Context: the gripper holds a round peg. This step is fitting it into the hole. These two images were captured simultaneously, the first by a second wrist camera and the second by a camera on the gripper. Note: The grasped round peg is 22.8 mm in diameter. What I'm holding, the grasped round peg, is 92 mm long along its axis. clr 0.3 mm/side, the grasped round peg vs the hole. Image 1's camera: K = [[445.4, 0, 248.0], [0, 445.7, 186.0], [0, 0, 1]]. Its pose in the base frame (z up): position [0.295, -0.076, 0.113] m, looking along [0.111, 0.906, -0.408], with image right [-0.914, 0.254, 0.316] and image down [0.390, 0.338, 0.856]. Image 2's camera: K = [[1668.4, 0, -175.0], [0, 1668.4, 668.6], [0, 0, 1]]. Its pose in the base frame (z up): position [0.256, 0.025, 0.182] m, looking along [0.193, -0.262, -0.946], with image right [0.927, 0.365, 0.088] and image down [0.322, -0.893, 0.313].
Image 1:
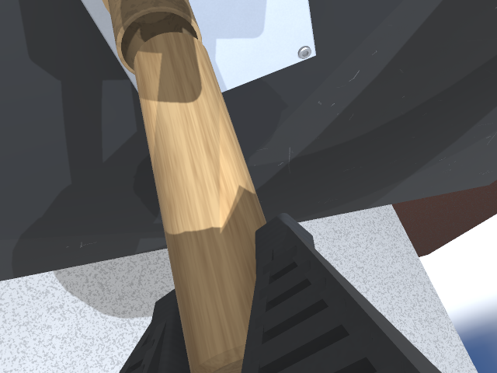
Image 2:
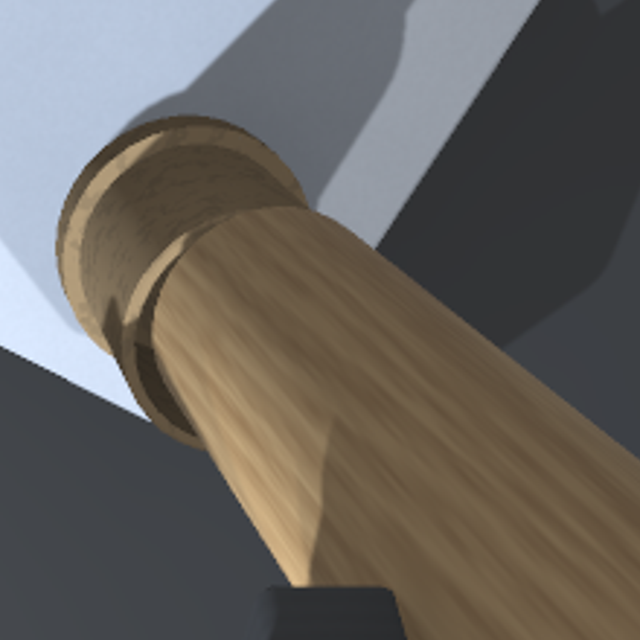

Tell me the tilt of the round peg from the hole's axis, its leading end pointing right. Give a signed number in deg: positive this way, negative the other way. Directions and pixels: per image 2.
-1.2
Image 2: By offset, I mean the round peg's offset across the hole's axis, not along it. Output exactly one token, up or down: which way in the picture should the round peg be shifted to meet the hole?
down
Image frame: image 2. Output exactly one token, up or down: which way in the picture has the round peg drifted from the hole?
up
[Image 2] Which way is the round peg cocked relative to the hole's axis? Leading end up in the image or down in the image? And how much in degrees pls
0.3° down
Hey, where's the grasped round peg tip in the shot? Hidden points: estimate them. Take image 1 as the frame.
[171, 61]
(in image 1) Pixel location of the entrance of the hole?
[160, 47]
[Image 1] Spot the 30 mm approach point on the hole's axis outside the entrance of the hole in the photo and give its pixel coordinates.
[178, 113]
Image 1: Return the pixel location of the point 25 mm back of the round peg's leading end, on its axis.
[186, 118]
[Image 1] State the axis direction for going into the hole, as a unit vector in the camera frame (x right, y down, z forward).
[-0.28, -0.77, 0.58]
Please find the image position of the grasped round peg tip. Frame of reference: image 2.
[263, 318]
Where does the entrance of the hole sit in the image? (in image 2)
[248, 337]
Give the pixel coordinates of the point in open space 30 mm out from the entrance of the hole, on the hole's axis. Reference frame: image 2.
[325, 440]
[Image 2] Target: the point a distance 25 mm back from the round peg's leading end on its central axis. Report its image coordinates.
[336, 400]
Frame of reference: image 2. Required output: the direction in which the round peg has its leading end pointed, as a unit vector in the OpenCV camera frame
[-0.02, -0.47, 0.88]
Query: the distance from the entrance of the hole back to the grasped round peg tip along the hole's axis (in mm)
4.5
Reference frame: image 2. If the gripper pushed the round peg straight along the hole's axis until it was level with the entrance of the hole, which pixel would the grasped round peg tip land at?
[253, 305]
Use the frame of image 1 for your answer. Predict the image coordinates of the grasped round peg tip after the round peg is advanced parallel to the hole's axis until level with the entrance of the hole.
[168, 52]
